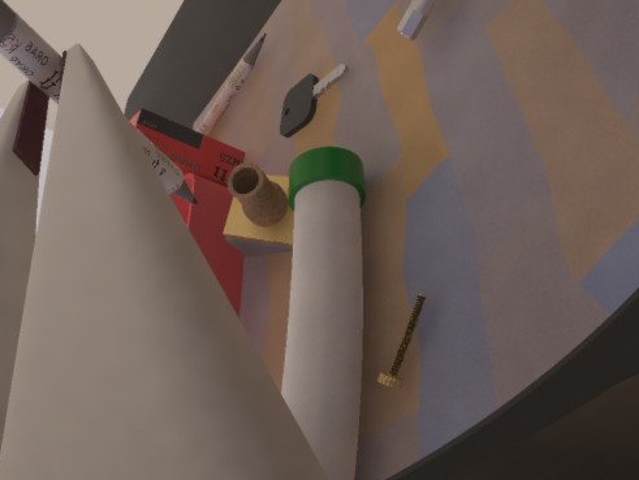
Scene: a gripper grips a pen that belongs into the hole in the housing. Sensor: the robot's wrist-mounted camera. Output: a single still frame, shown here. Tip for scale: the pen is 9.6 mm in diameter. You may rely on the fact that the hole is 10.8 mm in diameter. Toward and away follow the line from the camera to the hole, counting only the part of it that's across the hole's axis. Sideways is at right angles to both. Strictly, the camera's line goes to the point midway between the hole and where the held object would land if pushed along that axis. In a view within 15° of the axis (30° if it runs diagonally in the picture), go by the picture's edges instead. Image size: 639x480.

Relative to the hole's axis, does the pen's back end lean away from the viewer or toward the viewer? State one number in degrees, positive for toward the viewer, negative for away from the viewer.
0
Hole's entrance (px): [245, 180]
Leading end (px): [196, 203]
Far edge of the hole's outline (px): [236, 171]
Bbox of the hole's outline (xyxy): [231, 166, 258, 193]
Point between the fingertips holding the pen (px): [56, 73]
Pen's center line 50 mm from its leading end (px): [129, 143]
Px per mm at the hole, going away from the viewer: 2.3
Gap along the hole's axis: 9.8 mm
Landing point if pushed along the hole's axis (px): [206, 212]
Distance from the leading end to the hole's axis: 18.7 mm
